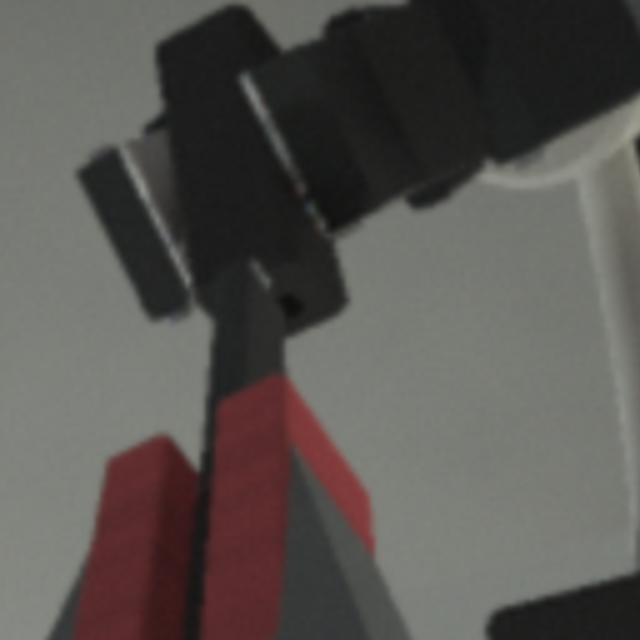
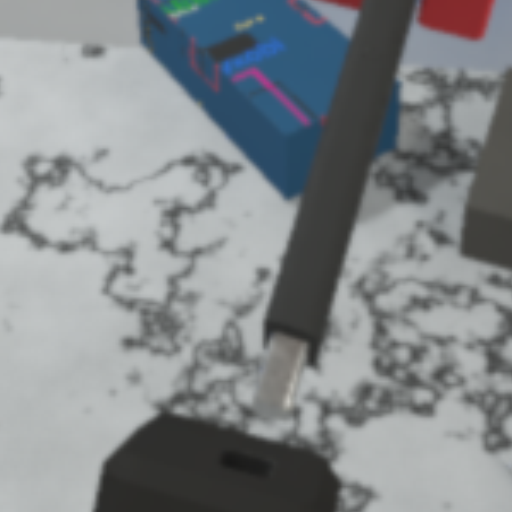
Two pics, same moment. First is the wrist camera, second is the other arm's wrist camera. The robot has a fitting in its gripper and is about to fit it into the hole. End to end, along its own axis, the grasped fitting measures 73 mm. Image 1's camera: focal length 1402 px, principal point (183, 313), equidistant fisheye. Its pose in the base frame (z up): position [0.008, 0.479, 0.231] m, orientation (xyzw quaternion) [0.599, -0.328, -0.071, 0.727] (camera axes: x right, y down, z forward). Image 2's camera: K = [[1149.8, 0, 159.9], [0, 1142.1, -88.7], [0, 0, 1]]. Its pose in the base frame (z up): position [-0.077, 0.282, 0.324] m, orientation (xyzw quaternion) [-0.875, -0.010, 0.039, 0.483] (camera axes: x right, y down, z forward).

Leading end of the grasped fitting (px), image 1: (252, 278)
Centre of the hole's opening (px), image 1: (286, 307)
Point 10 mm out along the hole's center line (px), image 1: (300, 372)
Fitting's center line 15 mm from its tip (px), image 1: (249, 338)
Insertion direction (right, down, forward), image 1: [-0.12, -0.78, 0.61]
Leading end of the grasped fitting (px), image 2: (270, 410)
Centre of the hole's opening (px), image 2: (246, 462)
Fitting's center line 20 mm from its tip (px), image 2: (336, 185)
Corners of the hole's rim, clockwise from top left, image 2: (226, 447), (275, 460), (267, 478), (215, 463)
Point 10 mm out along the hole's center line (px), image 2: (272, 318)
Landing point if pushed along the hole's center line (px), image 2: (266, 431)
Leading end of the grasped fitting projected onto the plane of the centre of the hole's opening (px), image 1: (250, 267)
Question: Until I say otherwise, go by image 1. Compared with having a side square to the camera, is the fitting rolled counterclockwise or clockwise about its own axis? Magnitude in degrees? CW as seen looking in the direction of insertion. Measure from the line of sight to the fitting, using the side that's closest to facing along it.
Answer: Unclear from this view: probably between 8 degrees clockwise and 49 degrees counterclockwise. A closer look or another angle would help.
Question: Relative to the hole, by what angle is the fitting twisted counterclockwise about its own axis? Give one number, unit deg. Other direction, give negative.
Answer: +1
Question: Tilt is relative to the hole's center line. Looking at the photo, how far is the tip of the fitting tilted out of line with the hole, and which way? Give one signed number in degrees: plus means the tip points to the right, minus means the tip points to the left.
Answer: 5°
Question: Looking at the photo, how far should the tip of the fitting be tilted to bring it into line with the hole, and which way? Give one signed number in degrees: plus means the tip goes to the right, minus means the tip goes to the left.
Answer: -5°
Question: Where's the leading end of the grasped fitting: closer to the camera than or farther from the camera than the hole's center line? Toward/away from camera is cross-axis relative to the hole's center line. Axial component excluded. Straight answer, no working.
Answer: Closer
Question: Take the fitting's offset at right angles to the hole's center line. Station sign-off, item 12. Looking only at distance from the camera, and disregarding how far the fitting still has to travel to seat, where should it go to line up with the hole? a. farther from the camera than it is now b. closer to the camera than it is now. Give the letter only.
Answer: a
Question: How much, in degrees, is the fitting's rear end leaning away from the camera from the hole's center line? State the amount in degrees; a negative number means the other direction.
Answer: -26
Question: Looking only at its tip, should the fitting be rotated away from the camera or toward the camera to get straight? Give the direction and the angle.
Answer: Toward the camera, 26°
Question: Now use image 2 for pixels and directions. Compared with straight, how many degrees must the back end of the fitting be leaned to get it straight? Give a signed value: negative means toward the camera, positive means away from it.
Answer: -25°
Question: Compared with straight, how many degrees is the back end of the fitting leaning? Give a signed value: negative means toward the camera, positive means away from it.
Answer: +25°
